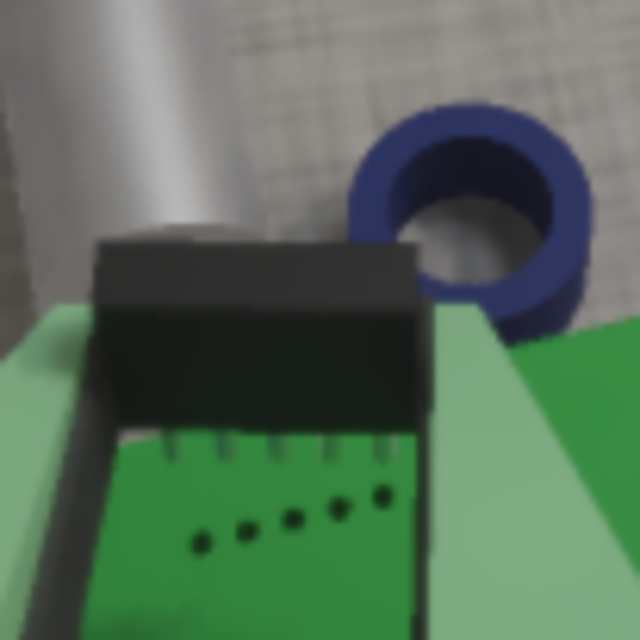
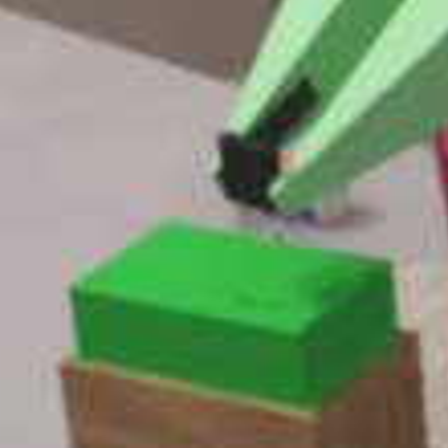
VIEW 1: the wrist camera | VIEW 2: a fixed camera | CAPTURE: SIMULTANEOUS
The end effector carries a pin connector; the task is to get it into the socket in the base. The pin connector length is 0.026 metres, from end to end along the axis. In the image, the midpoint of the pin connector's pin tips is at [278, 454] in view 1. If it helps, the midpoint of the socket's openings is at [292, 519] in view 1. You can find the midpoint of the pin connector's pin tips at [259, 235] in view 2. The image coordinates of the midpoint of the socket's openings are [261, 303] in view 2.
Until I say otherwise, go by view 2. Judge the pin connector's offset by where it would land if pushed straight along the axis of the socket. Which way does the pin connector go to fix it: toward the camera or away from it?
Toward the camera, 1.6 mm.
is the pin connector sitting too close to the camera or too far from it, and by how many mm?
too far from the camera, 1.6 mm
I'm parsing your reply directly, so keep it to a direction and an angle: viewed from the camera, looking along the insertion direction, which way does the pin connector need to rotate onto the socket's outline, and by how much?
counterclockwise 15°
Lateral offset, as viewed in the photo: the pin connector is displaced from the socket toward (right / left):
Right
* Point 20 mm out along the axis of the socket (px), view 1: [272, 414]
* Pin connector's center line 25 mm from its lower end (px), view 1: [258, 285]
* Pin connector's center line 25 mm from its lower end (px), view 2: [247, 144]
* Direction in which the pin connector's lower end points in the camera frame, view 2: [0.14, 0.91, 0.39]
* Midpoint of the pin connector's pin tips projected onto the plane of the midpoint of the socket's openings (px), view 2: [266, 300]
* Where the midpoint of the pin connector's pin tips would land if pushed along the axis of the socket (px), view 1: [296, 546]
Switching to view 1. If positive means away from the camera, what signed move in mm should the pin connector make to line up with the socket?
+2.1 mm
